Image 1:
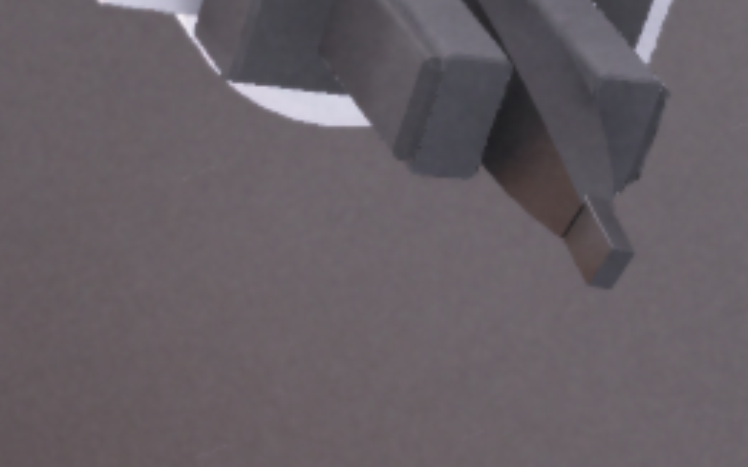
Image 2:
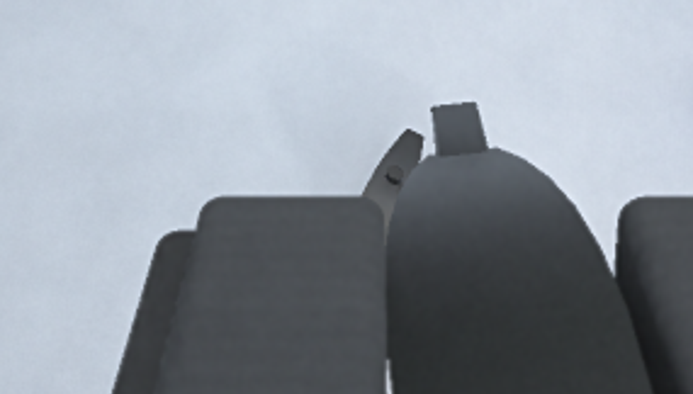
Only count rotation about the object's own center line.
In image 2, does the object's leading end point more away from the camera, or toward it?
Away
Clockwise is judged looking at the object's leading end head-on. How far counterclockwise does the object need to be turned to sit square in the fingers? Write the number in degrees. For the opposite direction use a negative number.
7
